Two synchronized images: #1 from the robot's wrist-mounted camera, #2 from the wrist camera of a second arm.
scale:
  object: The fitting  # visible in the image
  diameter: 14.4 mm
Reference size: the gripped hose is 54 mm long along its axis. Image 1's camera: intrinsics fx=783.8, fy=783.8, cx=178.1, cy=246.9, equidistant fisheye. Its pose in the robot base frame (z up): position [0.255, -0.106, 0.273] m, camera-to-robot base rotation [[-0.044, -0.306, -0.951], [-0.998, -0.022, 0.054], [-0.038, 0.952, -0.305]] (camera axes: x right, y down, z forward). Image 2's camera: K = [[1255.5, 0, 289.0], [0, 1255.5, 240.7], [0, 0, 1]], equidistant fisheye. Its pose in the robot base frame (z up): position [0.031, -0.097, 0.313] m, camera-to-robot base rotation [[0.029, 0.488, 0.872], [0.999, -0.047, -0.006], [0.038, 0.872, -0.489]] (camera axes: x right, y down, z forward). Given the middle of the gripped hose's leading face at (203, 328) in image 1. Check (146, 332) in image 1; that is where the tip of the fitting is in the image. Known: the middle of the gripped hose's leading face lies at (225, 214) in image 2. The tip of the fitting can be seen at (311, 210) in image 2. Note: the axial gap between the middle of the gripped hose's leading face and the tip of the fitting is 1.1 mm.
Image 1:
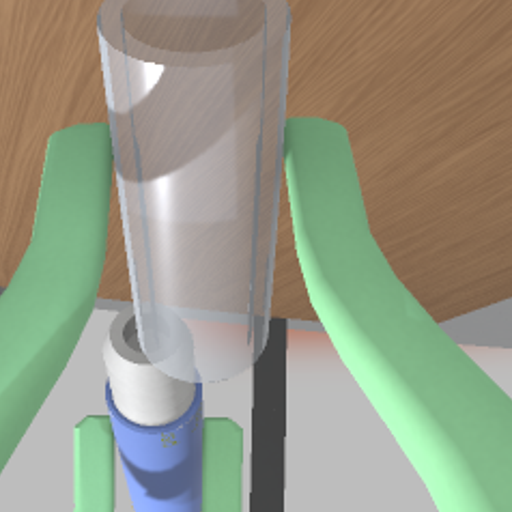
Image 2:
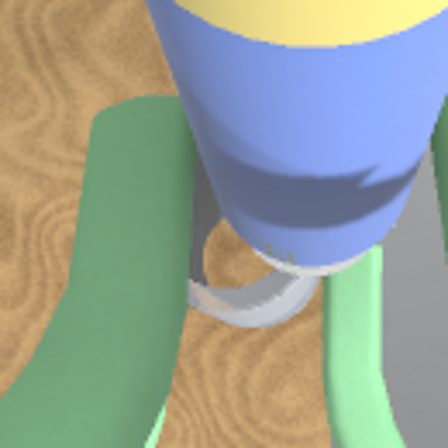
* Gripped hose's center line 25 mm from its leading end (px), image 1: (199, 213)
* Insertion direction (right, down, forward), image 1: [0.03, 0.61, 0.79]
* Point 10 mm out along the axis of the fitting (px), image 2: (311, 228)
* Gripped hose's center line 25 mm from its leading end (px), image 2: (241, 239)
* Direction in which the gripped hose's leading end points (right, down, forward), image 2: [-0.02, -0.10, -0.99]
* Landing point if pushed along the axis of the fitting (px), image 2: (224, 212)
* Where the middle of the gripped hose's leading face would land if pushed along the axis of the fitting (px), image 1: (203, 332)
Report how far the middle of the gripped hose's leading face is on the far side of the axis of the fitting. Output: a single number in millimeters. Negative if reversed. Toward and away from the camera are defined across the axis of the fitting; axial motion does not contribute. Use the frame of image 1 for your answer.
-1
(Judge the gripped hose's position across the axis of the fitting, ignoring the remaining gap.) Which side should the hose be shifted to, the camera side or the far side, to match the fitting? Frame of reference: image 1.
The far side, 1 mm.
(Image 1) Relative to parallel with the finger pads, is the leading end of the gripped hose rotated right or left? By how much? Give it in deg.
0°
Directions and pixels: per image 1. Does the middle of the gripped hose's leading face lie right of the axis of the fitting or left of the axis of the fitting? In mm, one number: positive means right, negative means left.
9
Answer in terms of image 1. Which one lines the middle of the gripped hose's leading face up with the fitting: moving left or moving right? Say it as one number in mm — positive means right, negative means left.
-9
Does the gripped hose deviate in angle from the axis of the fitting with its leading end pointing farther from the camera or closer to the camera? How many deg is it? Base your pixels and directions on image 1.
4° closer
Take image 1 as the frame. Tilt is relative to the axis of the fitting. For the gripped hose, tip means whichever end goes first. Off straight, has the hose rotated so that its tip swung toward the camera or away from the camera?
Toward the camera
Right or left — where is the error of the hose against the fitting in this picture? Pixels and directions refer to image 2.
Left
